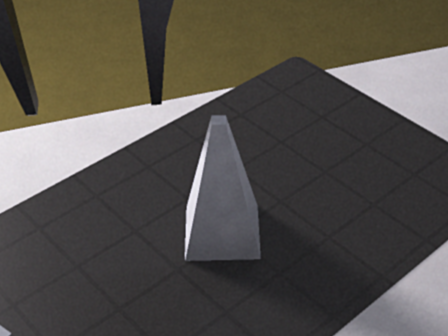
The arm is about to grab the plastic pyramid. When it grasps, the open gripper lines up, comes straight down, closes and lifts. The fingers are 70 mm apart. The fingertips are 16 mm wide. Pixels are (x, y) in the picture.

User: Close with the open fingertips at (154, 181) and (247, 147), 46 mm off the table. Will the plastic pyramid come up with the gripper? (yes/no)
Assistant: no
